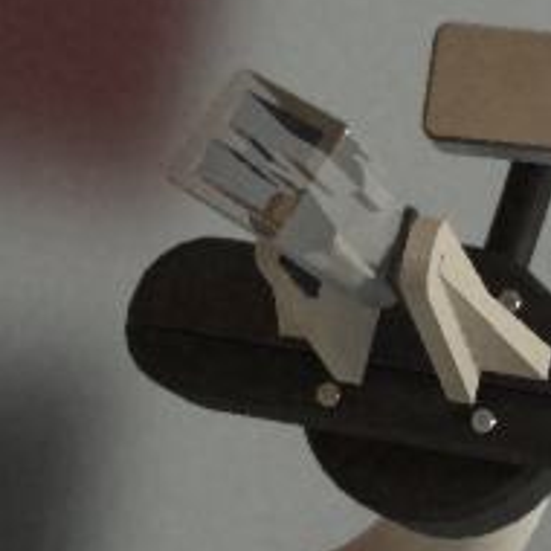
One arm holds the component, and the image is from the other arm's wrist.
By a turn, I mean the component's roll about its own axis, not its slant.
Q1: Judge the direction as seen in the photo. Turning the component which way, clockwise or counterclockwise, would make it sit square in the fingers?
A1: Counterclockwise
